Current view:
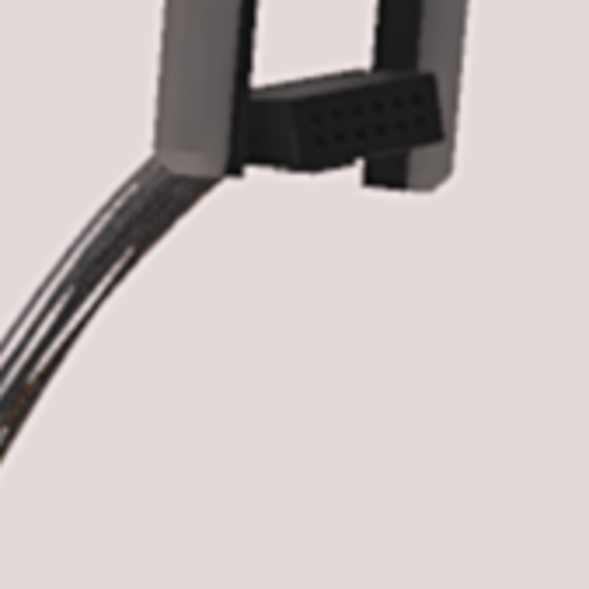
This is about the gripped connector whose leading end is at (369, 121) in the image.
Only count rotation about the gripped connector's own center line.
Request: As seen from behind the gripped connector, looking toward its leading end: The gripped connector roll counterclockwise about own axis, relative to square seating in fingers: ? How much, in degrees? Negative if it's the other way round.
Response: -14
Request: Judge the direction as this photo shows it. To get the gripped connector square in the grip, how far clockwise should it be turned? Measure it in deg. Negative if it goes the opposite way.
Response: 14
